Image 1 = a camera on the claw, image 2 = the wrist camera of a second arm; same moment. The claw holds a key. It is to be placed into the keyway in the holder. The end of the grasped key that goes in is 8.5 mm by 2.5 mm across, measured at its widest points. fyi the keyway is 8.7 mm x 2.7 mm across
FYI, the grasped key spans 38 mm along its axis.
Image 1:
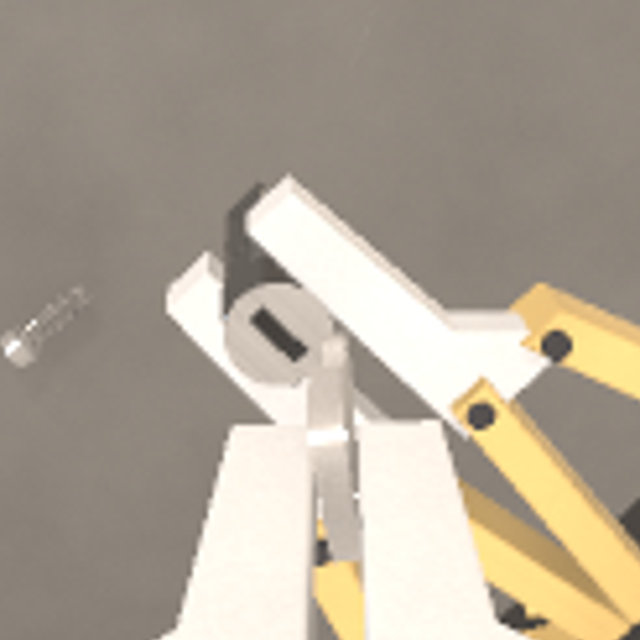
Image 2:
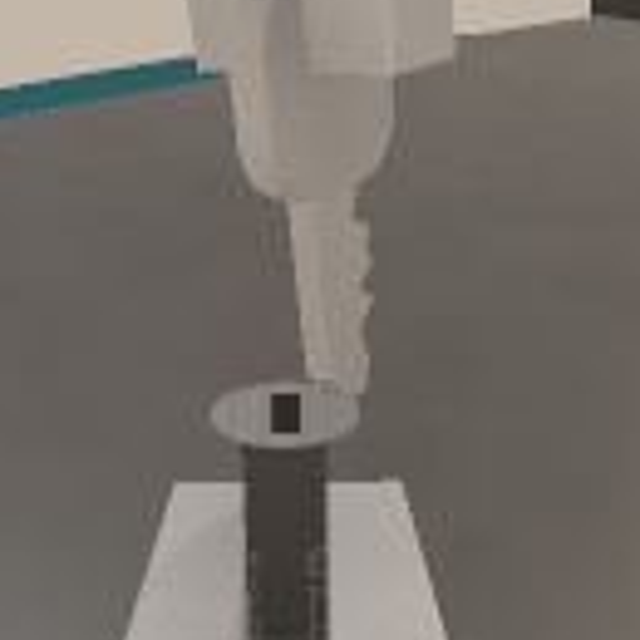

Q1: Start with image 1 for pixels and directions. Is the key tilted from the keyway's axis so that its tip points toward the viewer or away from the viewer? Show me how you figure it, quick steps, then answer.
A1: Tip at [337, 342]
30 mm back along its center line: [338, 469]
If it were straight, that would be at [358, 453]
The difference has a component of 14.5 px away from the viewer
At about 8.36 px/mm, that's 14.5 / 8.36 = 1.7 mm
Its rear end leans asin(1.7 / 30) = 3° that way, so its tip points toward the viewer
Final answer: toward
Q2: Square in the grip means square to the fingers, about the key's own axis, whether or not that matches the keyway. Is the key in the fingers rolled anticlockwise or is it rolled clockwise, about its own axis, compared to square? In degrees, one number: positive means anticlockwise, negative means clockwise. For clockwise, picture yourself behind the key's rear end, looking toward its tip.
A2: 7
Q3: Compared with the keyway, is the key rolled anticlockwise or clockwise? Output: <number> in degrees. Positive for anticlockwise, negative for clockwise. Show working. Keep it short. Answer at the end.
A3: Across its tip, its midline runs from [327, 343] to [347, 340]
Matched to the keyway, that would run from [330, 348] to [344, 335]
So it's rolled about 35° clockwise
Final answer: -35
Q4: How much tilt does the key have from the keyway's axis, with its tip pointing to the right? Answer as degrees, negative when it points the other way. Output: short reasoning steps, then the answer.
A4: Tip at [337, 342]
30 mm back along its center line: [338, 469]
If it were straight, that would be at [358, 453]
The difference has a component of 21.7 px to the left
At about 9.6 px/mm, that's 21.7 / 9.6 = 2.3 mm
Its rear end leans asin(2.3 / 30) = 4° that way, so its tip points to the right
Final answer: 4
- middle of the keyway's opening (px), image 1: [278, 335]
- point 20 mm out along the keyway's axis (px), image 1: [283, 401]
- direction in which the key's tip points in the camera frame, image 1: [0.00, -0.26, 0.96]
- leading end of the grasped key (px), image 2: [348, 391]
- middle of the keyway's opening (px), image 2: [285, 413]
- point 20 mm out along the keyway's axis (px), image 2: [282, 213]
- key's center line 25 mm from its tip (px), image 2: [320, 121]
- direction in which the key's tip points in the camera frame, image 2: [0.11, 0.96, 0.25]
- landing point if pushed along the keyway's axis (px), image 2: [347, 433]
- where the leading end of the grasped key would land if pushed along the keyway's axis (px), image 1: [335, 329]
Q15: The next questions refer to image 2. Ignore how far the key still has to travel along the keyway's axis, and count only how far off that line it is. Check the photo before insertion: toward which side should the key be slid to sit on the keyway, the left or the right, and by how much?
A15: The left, 5.9 mm
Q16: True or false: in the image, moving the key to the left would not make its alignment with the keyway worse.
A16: True
